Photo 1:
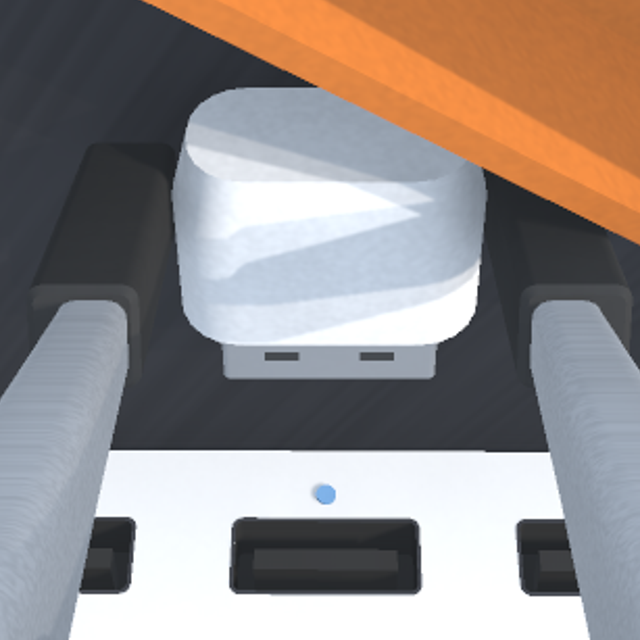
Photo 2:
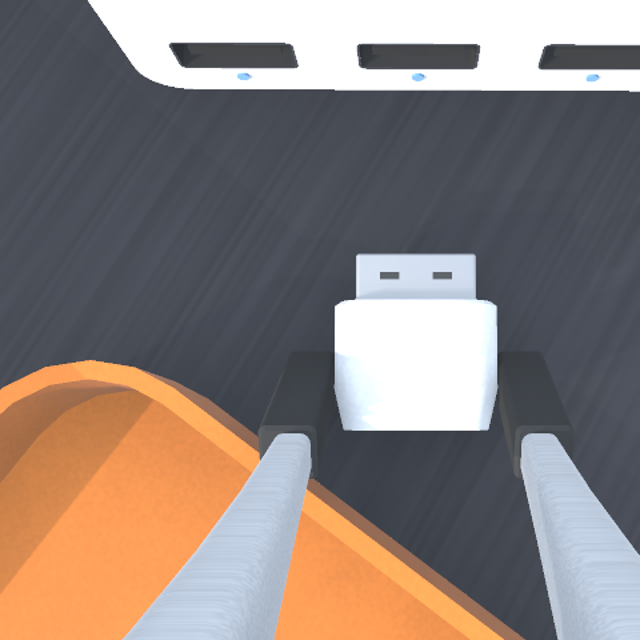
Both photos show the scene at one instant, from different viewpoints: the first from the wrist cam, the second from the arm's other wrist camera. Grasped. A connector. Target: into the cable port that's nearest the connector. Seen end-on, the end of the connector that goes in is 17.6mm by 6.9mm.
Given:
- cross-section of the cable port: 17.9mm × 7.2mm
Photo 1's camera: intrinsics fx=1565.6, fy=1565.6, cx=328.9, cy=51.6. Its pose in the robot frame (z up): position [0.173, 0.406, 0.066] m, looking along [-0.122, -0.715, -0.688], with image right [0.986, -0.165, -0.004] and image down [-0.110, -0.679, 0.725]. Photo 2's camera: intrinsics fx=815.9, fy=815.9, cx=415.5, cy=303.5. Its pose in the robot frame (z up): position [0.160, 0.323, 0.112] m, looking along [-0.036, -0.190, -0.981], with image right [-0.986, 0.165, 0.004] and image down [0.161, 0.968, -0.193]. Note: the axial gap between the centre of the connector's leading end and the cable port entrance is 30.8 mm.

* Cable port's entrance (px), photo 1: [325, 555]
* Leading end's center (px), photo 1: [329, 346]
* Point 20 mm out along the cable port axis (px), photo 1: [325, 453]
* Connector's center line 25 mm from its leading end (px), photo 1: [329, 139]
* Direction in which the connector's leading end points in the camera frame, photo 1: [0.00, 0.74, 0.67]
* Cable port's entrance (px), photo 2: [418, 56]
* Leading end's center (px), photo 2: [415, 257]
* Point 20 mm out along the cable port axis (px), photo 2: [418, 180]
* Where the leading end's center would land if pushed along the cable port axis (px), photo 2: [416, 69]
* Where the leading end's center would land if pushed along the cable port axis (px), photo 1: [328, 517]
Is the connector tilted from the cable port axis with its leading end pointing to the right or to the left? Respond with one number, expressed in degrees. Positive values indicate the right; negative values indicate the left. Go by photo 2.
-0.2
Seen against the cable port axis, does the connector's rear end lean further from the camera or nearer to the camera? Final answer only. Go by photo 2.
Further
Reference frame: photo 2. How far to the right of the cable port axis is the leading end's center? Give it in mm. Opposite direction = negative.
-0.3
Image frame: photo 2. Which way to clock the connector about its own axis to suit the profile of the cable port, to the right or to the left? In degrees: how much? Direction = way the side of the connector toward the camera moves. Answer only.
Right, 0.3°
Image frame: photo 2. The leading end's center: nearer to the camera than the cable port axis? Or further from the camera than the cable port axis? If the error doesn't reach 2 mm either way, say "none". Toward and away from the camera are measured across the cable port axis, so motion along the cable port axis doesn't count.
Further
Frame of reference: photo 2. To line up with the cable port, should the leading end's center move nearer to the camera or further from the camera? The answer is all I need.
Nearer
